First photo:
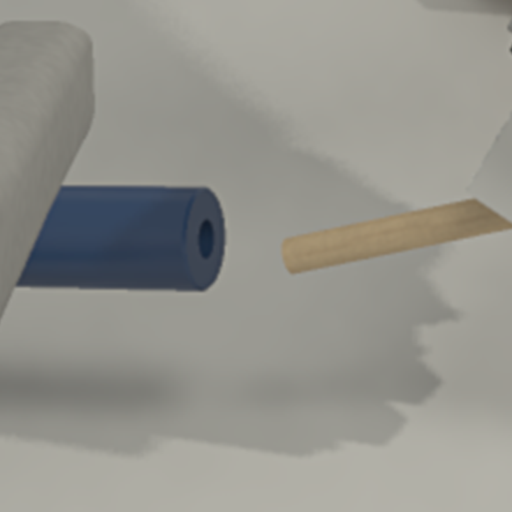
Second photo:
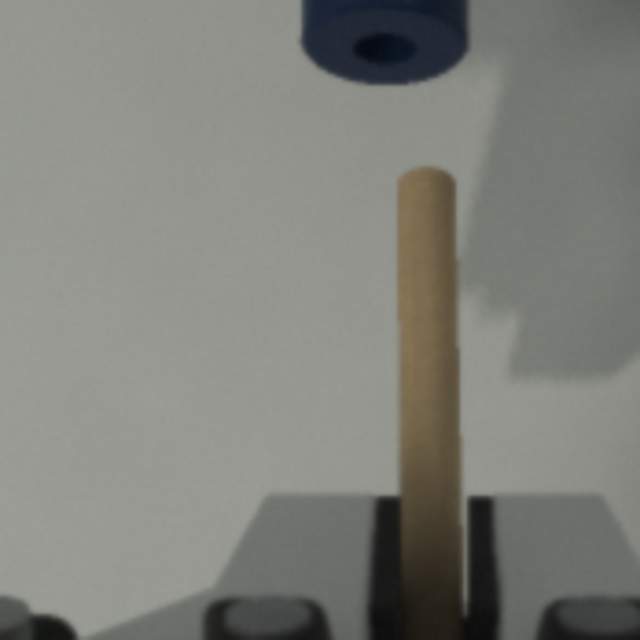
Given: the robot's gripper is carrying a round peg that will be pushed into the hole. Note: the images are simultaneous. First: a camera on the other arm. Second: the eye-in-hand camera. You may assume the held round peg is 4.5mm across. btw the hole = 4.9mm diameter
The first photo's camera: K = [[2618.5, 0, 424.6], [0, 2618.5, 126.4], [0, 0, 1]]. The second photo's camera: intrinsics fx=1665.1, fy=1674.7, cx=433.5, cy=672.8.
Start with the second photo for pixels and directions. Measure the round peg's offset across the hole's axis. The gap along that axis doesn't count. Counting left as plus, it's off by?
-3.2 mm
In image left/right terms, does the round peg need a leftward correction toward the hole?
Yes
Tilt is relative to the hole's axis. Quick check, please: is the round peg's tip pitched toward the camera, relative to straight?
No
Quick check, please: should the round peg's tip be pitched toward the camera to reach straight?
Yes
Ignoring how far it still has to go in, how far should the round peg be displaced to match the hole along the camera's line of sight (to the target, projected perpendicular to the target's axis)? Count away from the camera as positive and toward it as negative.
-2.9 mm
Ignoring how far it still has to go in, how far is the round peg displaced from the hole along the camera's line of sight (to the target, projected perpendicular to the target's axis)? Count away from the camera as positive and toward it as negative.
+2.9 mm
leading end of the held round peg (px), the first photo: x=289, y=256
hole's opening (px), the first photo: x=206, y=239
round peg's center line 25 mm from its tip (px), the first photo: x=480, y=216
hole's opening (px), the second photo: x=385, y=49
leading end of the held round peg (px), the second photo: x=426, y=184
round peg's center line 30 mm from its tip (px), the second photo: x=431, y=549
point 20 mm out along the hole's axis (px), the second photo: x=384, y=308
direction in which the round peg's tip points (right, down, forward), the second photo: [-0.01, -0.95, 0.31]
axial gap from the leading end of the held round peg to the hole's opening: 0.0093 m
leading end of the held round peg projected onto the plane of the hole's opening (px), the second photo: x=426, y=67
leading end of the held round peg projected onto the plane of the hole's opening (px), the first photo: x=218, y=254
